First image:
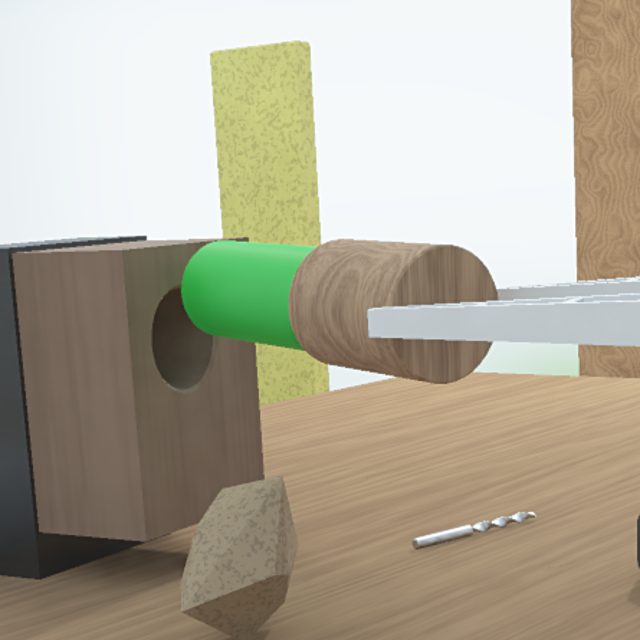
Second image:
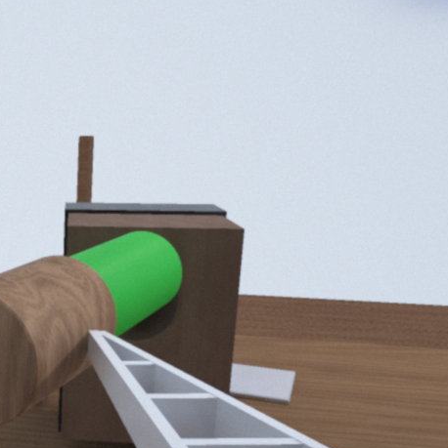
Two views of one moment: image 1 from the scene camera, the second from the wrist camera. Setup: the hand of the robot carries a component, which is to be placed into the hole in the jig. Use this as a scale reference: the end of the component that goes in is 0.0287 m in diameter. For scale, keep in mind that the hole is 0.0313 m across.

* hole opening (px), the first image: (185, 338)
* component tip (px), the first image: (223, 288)
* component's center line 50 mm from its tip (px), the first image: (313, 299)
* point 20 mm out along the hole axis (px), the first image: (238, 339)
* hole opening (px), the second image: (136, 302)
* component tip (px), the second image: (142, 271)
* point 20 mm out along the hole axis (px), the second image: (140, 314)
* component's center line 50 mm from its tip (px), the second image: (82, 302)
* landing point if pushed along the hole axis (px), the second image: (138, 263)
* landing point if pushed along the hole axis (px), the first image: (181, 289)

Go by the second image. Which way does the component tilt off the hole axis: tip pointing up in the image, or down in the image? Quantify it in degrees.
up, 2°

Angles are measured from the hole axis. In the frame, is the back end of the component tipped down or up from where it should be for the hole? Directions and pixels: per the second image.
down

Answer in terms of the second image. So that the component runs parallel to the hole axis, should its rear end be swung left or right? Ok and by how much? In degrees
right, 25°

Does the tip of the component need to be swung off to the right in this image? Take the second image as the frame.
No.

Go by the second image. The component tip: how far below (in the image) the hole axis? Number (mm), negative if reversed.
-15

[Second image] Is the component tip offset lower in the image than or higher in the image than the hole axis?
higher

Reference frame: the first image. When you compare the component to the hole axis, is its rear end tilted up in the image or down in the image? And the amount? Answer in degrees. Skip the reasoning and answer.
down, 4°

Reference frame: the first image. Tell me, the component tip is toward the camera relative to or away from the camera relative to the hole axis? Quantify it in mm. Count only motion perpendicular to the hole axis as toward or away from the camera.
toward, 1 mm

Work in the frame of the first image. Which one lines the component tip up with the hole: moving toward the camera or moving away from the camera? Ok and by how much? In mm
away, 1 mm
